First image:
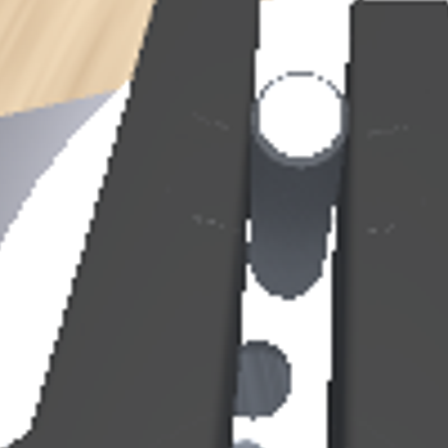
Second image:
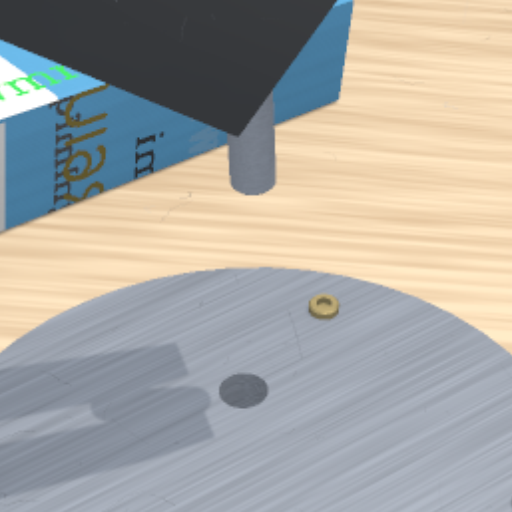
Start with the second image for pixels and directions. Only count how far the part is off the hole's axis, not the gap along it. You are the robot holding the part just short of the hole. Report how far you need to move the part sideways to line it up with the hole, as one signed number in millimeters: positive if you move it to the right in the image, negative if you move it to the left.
-2.0 mm
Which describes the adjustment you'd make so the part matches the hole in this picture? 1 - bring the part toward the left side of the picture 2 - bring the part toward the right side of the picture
1
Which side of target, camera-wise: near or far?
Near.
